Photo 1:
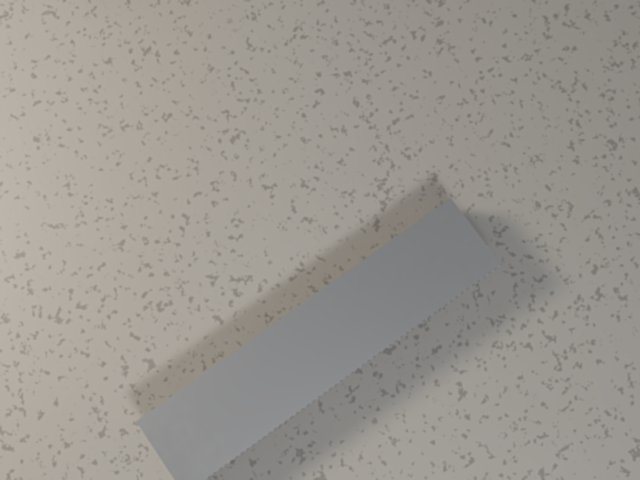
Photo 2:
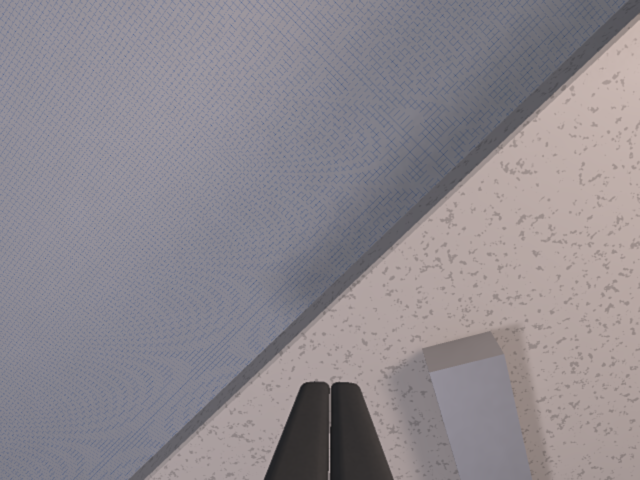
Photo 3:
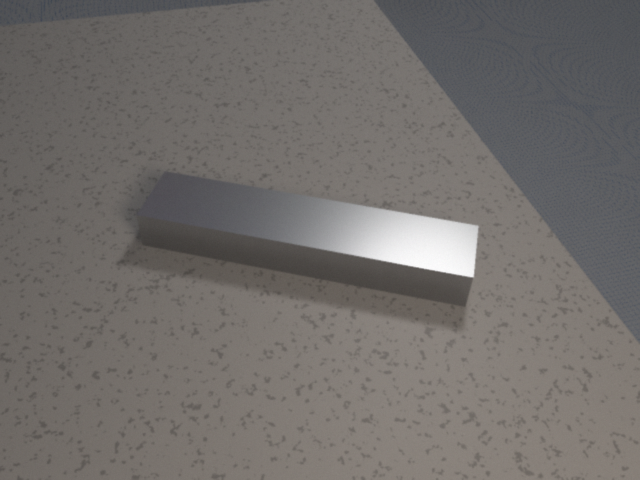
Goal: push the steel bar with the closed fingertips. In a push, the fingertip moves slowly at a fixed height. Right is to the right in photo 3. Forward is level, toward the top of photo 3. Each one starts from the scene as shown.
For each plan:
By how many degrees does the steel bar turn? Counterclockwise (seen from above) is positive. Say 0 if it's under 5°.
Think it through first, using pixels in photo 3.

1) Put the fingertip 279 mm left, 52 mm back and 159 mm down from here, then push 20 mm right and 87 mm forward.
Center of mass: [307, 235]
Path: [197, 301] to [245, 201]
Looking along the push, its line passes 47 mm left of the center of mass.
Pushing on the left turns it clockwise.
Answer: -27

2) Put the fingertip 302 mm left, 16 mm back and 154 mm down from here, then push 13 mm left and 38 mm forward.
Center of mass: [307, 235]
Path: [165, 249] to [155, 206]
Looking along the push, its line passes 85 mm left of the center of mass.
Pushing on the left turns it clockwise.
Answer: -12

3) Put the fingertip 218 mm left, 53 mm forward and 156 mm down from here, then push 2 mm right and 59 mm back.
Center of mass: [307, 235]
Path: [308, 182] to [310, 243]
Looking along the push, its line passes 1 mm left of the center of mass.
That leaves almost no lever to turn it.
Answer: 0

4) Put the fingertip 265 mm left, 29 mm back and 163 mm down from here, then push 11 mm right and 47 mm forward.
Center of mass: [307, 235]
Path: [226, 277] to [251, 225]
Looking along the push, its line passes 38 mm left of the center of mass.
Pushing on the left turns it clockwise.
Answer: -20

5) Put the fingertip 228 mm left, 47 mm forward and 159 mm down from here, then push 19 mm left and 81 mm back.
Center of mass: [307, 235]
Path: [293, 191] to [256, 281]
Looking along the push, its line passes 20 mm right of the center of mass.
Pushing on the right turns it counterclockwise.
Answer: 39
